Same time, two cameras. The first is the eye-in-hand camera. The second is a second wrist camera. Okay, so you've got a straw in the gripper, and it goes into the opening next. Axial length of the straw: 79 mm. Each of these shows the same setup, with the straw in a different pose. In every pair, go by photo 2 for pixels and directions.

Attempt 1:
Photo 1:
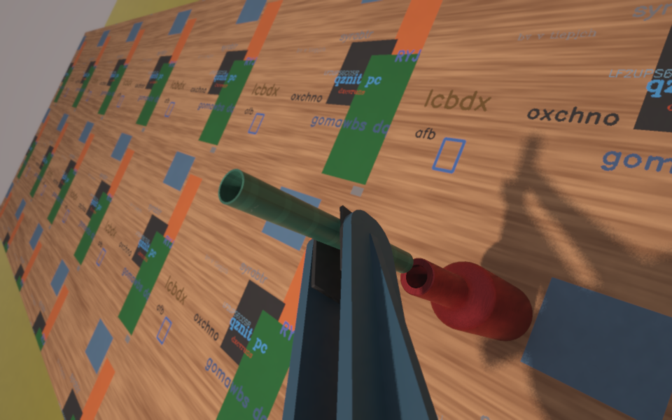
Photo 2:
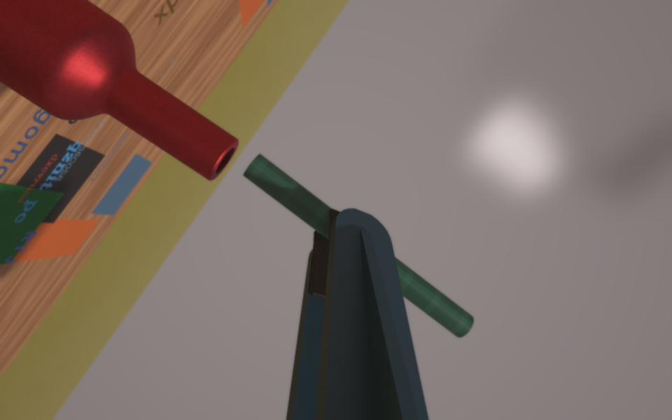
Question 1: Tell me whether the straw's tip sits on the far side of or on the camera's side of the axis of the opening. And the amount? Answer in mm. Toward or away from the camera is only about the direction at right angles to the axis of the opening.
far side, 3.1 mm
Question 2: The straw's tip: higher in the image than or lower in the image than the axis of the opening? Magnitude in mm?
higher, 3.2 mm
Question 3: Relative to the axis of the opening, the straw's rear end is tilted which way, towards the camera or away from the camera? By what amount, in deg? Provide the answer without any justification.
0°
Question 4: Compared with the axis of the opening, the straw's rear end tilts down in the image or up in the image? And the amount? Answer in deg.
down, 3°
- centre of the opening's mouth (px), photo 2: (225, 160)
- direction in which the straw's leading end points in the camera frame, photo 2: [-0.79, -0.61, -0.10]

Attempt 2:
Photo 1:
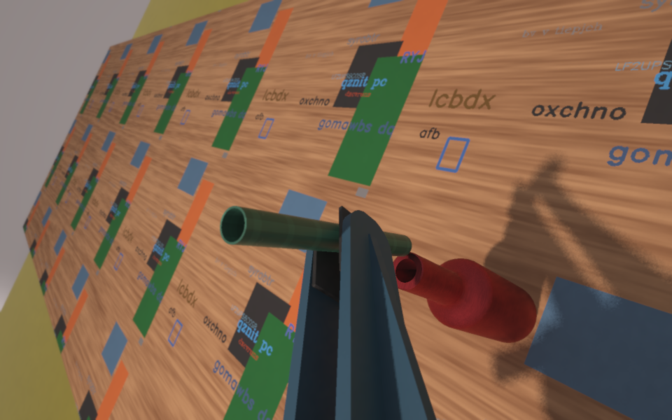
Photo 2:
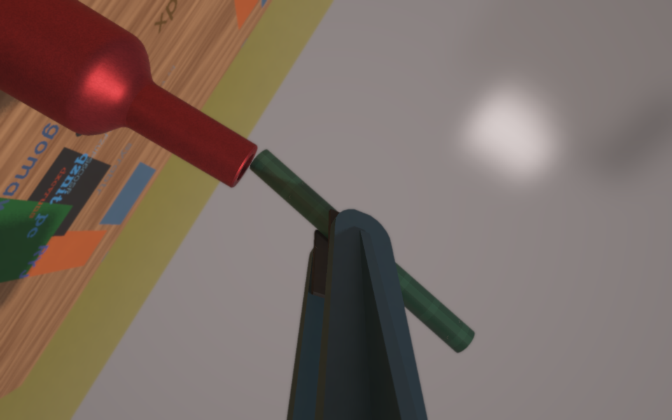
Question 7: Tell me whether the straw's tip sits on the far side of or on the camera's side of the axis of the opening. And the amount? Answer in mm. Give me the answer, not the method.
far side, 8.2 mm
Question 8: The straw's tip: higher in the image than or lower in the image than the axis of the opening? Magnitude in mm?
higher, 3.9 mm
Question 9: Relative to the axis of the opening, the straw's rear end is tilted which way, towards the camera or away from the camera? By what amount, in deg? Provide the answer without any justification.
towards, 11°
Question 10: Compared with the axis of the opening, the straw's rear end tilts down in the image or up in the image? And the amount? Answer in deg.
down, 11°
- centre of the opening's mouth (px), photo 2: (245, 167)
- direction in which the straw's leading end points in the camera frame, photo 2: [-0.75, -0.66, 0.07]
